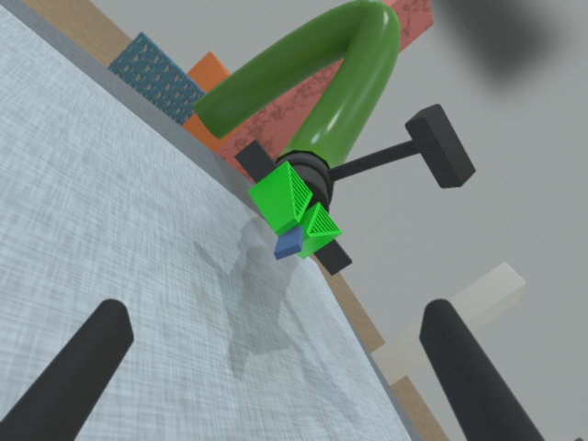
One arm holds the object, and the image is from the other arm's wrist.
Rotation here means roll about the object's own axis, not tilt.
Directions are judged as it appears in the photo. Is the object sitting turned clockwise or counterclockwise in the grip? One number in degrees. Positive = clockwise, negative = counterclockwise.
15.1
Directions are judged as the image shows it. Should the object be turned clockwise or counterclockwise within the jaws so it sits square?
counterclockwise
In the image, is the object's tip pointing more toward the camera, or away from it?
toward
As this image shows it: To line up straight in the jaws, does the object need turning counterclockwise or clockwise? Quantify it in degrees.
15.1° counterclockwise
